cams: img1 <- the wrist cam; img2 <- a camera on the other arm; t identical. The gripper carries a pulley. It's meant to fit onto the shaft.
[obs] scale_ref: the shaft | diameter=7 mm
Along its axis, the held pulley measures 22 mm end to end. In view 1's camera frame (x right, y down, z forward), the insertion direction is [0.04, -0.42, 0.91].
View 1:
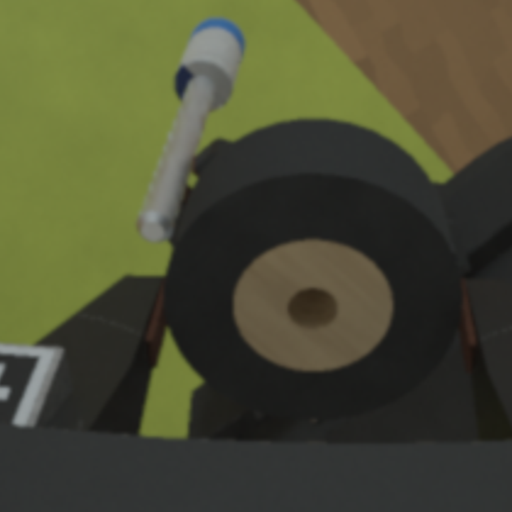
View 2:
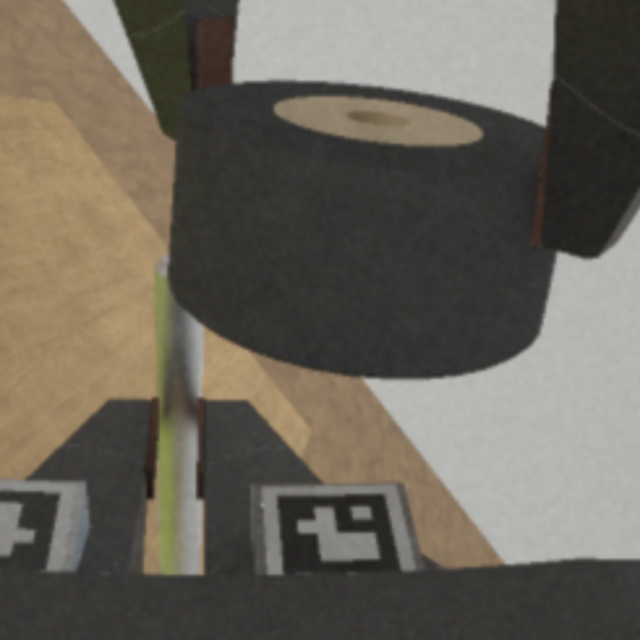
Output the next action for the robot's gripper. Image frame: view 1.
Tilt the pulley's rear end 4 degrees further from the camera, pivoting on its leading end. Shift the pulley 0.0285 m to the left and 0.0079 m further from the camera. Then push it straight on.
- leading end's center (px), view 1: [313, 238]
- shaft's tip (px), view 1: [152, 231]
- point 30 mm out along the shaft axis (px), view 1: [117, 337]
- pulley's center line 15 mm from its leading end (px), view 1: [313, 284]
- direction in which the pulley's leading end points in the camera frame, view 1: [0.02, -0.35, 0.94]
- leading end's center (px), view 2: [356, 293]
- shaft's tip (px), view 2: [177, 258]
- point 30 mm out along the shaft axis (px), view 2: [176, 48]
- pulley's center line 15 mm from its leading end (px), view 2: [371, 175]
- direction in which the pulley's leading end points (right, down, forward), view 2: [-0.07, 0.95, 0.31]
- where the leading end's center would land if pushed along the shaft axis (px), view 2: [353, 320]
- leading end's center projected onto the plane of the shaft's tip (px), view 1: [314, 227]
